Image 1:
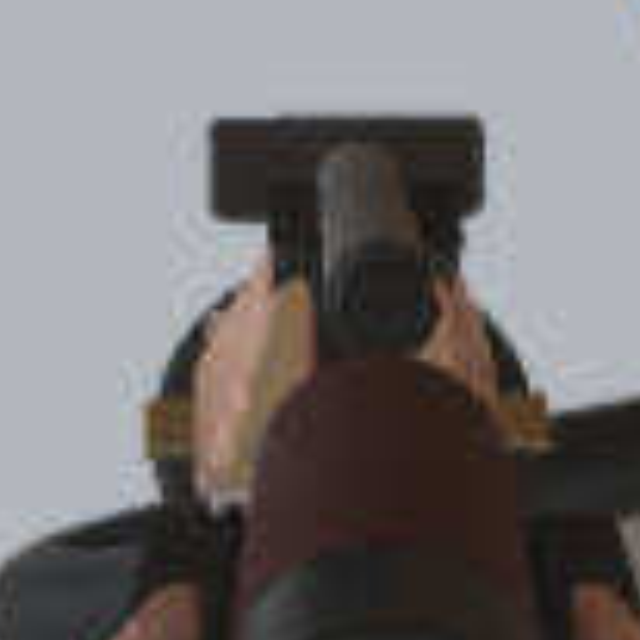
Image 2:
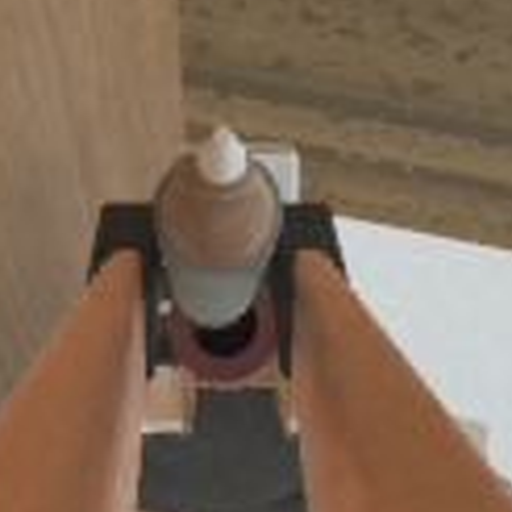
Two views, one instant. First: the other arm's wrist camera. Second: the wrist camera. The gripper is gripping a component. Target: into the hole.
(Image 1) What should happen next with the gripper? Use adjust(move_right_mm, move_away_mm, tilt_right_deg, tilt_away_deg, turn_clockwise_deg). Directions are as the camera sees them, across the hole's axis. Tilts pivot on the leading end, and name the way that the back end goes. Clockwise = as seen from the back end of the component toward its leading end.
adjust(-0.7, 1.8, 3, -1, 0)
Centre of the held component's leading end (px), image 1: [384, 314]
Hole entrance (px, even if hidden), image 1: [381, 470]
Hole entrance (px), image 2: [224, 323]
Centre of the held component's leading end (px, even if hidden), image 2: [213, 288]
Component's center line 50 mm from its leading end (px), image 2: [216, 240]
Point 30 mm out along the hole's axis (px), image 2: [218, 305]
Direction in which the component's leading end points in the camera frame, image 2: [-0.01, 0.26, 0.97]
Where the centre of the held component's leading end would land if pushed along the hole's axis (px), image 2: [220, 314]
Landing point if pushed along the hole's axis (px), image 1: [388, 452]

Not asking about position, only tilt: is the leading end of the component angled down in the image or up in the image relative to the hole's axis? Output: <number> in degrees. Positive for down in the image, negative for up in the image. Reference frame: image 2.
-1

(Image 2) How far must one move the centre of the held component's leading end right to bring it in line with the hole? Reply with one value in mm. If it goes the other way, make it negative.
0.7
